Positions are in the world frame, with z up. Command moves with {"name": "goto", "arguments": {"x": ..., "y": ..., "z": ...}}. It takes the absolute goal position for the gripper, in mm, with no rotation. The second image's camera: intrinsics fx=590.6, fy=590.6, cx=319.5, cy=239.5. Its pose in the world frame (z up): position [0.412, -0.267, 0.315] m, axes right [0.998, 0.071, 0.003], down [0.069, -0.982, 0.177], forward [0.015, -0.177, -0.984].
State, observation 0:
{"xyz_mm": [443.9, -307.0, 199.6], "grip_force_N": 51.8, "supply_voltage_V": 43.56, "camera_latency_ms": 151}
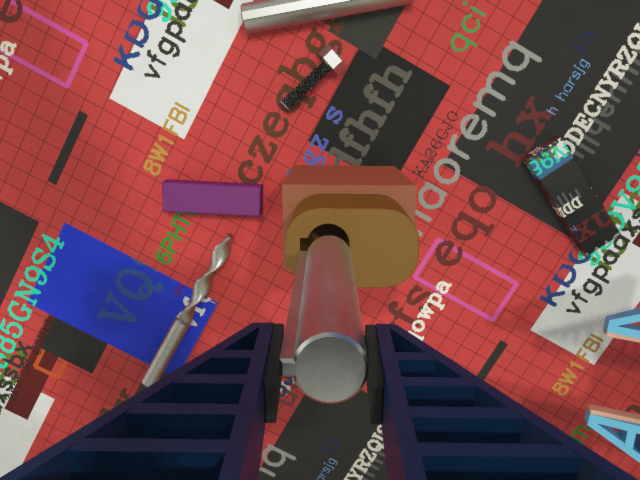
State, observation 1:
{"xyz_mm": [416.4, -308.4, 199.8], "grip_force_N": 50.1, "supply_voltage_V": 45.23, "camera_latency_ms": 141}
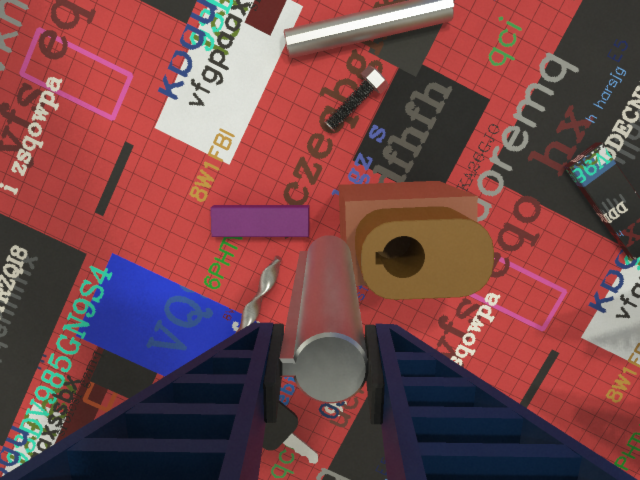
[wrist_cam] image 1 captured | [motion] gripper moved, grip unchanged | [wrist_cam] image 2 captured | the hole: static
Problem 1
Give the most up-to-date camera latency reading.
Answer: 141 ms
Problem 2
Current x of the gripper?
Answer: 416.4 mm
